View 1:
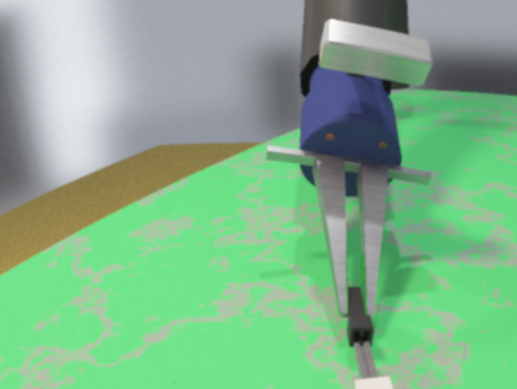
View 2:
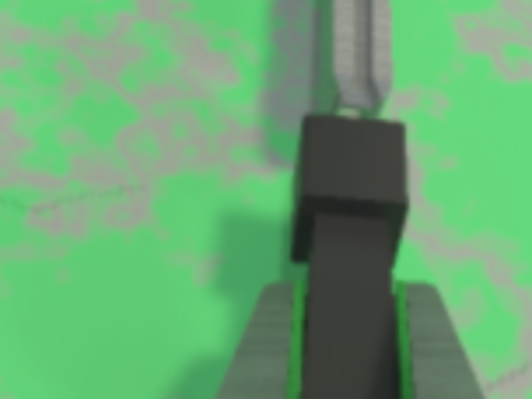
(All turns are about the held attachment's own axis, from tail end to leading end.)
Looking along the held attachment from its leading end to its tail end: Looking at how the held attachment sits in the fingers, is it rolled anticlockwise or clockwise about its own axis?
anticlockwise
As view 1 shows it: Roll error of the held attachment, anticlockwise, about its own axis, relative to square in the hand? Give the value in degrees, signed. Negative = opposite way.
8
